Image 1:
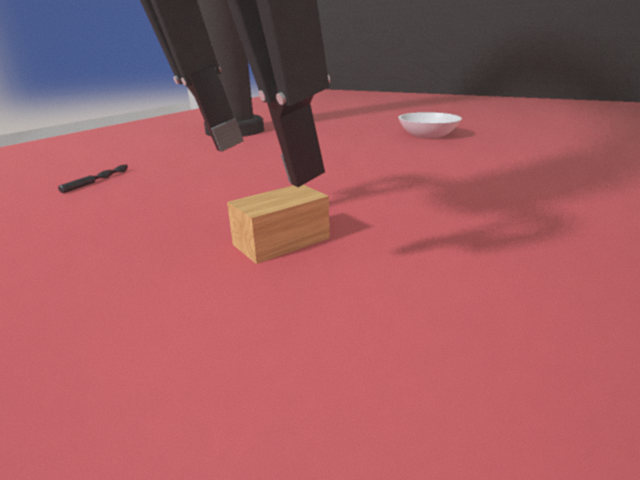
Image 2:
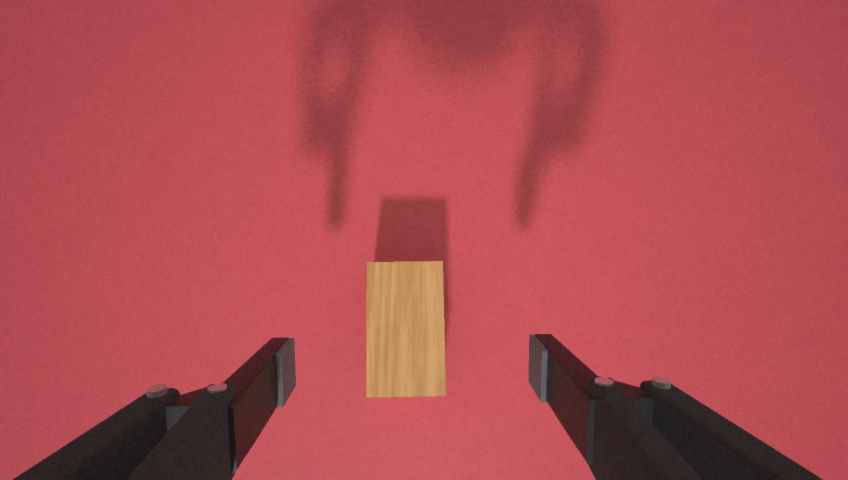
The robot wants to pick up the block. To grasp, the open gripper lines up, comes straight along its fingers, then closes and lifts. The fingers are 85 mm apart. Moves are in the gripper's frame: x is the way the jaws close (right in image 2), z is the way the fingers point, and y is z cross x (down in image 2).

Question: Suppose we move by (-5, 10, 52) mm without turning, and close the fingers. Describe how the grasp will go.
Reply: It's held firmly, and lifts cleanly.

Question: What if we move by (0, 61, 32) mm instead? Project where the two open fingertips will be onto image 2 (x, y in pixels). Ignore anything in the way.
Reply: (318, 464) and (507, 460)

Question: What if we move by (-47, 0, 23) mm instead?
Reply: (195, 341) and (402, 338)
